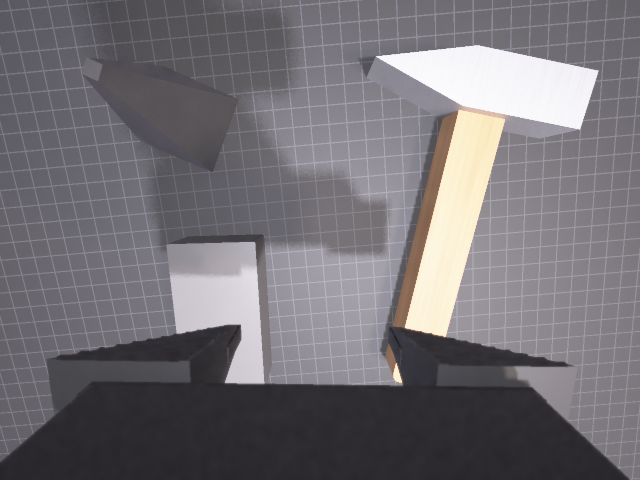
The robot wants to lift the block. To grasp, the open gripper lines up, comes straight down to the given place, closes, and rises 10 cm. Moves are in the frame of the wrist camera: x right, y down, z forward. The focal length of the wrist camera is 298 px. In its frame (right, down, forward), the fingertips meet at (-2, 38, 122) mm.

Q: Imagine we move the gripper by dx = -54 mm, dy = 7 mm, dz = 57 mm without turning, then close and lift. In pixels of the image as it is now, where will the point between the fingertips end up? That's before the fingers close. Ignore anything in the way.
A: (225, 315)

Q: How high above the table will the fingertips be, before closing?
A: 19 mm

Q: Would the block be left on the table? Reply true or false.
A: false

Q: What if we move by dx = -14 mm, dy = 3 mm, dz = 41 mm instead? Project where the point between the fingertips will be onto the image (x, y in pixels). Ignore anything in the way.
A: (290, 315)

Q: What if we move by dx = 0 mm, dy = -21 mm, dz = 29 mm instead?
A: (315, 274)

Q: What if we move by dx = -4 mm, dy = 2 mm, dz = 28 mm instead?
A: (307, 318)

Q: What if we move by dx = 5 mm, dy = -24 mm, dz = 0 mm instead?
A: (328, 274)

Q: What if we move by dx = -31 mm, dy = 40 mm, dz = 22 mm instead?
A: (252, 400)

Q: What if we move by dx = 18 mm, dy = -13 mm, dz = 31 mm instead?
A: (351, 288)

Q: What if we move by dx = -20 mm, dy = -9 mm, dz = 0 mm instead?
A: (266, 311)
